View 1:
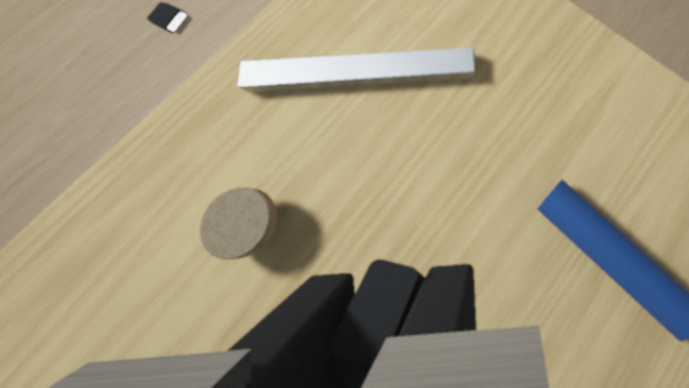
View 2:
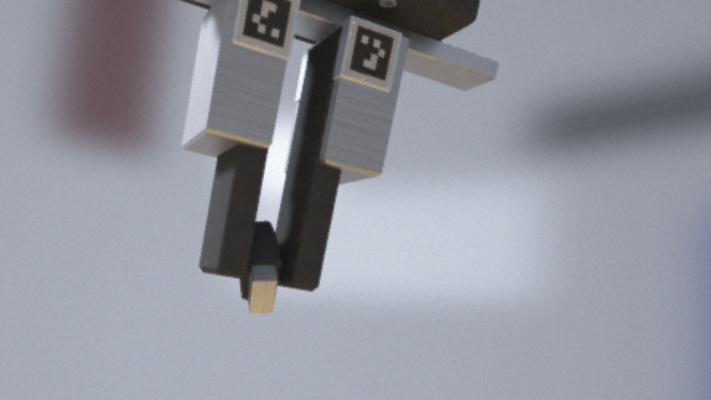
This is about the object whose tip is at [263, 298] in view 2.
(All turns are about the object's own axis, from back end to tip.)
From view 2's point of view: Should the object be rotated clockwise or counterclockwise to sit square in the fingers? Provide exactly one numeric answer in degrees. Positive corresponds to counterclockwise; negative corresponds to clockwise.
-18
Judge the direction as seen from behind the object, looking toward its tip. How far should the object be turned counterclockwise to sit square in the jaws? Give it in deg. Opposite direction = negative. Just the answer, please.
18
